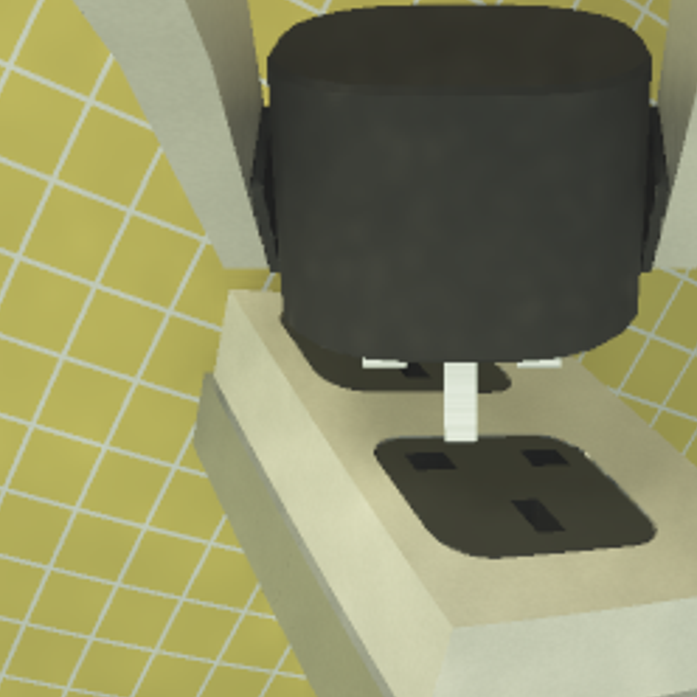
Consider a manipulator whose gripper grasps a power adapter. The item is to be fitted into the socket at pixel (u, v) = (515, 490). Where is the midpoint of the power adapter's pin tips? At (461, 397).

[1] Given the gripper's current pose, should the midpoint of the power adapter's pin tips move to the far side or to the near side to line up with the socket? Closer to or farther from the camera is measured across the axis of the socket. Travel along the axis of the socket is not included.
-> Far side

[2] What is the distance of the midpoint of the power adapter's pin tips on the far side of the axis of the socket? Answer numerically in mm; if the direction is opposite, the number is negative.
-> -20

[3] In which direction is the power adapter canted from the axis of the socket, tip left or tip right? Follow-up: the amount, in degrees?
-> 12.5° right

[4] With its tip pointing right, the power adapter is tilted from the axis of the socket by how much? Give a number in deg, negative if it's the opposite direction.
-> 12.5

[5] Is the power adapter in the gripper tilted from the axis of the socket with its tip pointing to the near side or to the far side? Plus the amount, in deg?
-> 8.6° to the far side

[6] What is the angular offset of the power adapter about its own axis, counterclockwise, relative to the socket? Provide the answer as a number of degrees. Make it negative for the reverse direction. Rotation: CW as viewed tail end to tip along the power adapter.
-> -25.7

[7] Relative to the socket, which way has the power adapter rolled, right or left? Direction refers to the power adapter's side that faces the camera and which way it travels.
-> Left

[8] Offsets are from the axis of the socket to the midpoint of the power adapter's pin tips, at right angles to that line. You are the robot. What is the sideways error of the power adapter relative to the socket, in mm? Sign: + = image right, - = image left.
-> -11 mm

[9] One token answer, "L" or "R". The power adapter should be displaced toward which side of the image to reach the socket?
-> R

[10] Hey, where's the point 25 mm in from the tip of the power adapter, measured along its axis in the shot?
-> (460, 231)

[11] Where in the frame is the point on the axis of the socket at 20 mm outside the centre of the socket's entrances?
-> (548, 380)

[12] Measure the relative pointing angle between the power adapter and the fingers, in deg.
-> 29.5

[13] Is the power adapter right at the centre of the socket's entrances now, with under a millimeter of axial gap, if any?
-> No

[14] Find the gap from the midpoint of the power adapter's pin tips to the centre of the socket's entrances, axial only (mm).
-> 23

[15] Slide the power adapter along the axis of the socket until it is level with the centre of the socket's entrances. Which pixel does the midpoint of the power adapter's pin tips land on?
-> (424, 533)

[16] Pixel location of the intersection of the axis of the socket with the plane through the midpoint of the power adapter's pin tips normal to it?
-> (552, 365)

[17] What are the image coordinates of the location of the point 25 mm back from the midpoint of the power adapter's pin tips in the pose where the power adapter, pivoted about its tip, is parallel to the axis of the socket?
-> (506, 228)
